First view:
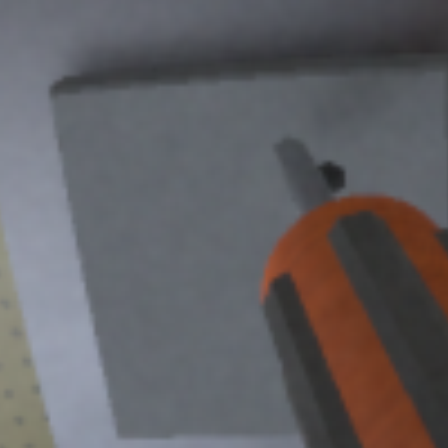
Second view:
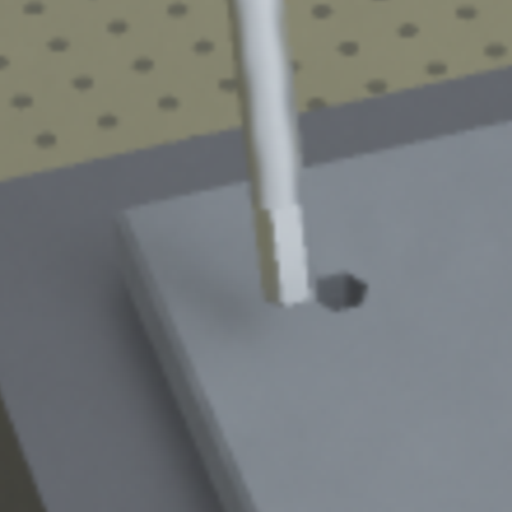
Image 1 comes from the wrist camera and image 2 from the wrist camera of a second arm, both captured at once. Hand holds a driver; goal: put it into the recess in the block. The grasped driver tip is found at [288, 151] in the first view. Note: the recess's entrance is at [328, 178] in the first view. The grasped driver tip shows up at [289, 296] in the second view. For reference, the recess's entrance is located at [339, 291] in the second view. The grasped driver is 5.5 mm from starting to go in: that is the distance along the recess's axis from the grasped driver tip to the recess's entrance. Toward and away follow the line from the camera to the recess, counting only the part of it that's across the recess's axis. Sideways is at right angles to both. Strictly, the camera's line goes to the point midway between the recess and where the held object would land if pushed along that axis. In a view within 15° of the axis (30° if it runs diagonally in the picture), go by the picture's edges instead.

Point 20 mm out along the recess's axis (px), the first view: [311, 232]
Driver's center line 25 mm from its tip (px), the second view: [260, 43]
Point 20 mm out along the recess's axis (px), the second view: [340, 129]
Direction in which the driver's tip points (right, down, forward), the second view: [0.12, 0.86, 0.50]
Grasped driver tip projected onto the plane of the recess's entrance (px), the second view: [290, 339]
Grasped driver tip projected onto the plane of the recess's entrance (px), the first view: [294, 139]
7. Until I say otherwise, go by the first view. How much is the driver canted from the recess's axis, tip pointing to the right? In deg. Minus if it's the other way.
-17
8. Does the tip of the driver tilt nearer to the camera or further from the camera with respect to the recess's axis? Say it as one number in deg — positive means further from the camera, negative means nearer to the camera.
7
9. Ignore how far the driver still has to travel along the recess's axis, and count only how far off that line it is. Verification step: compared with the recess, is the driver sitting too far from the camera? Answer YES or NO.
NO
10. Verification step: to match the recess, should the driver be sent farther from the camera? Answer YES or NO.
YES
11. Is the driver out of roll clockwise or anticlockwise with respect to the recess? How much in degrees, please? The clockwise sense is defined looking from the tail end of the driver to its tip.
Hard to tell from this view: somewhere between 18° clockwise and 12° anticlockwise. I'd look again from closer, or from another side.
